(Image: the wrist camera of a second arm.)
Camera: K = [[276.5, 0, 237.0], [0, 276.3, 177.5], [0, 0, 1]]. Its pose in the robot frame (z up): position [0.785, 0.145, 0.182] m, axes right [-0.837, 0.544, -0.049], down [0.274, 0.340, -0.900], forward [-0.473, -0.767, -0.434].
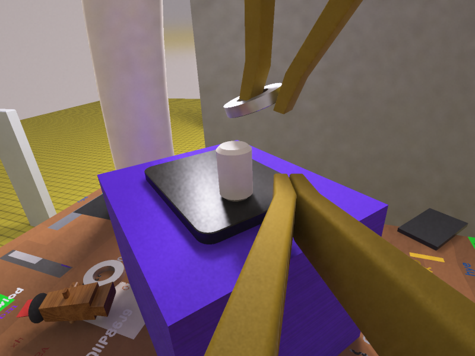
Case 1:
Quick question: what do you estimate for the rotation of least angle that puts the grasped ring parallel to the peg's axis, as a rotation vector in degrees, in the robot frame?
[-11, -15, 0]

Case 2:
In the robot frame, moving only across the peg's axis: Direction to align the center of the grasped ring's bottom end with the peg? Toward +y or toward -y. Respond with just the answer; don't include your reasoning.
+y

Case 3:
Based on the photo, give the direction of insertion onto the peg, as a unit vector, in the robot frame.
[0.00, 0.00, -1.00]

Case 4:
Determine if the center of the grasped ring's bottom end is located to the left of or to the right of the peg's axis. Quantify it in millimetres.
right, 12 mm

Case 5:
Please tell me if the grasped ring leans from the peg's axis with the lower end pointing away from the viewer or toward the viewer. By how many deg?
toward, 1.2°

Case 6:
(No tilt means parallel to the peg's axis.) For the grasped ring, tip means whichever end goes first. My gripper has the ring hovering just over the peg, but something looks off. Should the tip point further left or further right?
Further left.

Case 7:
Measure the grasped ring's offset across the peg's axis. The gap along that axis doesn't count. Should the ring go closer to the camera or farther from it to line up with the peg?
Closer

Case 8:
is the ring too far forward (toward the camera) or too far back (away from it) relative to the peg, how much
too far back, 26 mm

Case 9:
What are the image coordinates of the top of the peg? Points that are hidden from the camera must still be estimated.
(233, 145)

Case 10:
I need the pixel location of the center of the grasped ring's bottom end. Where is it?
(255, 105)

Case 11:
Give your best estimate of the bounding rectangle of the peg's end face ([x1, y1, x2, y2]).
[219, 140, 247, 150]

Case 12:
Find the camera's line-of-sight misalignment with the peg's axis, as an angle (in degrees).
71.1°

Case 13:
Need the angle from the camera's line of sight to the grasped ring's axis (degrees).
79.8°

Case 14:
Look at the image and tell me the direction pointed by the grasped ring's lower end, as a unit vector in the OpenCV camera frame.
[0.36, 0.85, 0.38]

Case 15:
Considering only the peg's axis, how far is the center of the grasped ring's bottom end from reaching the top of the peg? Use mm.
13 mm

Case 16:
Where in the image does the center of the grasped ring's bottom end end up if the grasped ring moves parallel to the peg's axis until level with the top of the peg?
(256, 129)
